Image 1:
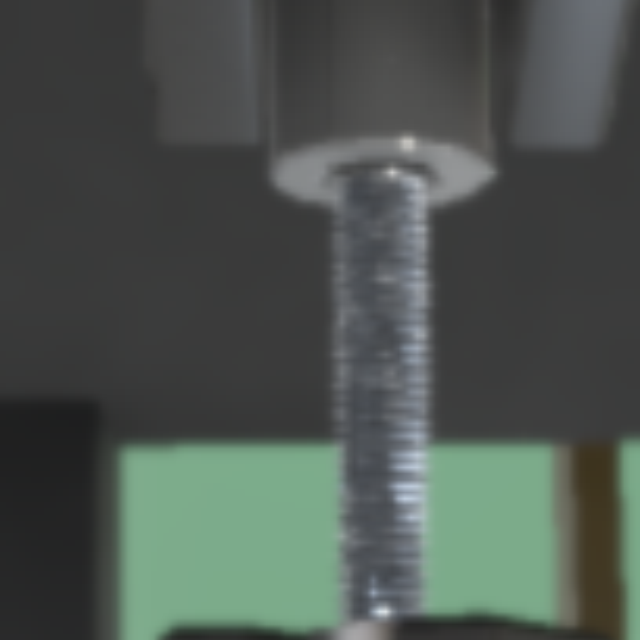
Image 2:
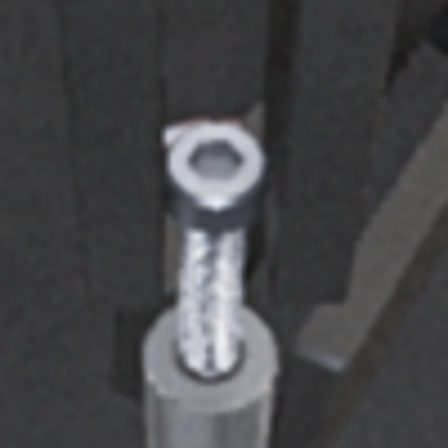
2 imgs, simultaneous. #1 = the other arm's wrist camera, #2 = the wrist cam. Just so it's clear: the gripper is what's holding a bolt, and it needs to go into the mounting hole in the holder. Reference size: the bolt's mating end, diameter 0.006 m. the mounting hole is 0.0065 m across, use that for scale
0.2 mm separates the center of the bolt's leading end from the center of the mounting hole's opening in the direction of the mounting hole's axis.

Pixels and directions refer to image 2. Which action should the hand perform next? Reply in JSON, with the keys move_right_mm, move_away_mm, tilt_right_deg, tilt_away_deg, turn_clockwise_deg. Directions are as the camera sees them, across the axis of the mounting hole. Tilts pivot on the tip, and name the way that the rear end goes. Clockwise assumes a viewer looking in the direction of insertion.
{"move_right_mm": 0.0, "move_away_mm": 0.0, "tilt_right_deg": 0, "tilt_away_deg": 0, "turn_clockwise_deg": 0}
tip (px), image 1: x=380, y=181
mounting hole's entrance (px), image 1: x=380, y=179
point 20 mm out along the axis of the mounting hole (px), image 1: x=382, y=489
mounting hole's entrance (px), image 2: x=209, y=352
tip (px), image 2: x=209, y=352
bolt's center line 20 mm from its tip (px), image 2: x=213, y=247
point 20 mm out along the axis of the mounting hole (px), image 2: x=213, y=248
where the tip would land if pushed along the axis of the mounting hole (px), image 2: x=209, y=352
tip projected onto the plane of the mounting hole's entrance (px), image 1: x=380, y=179
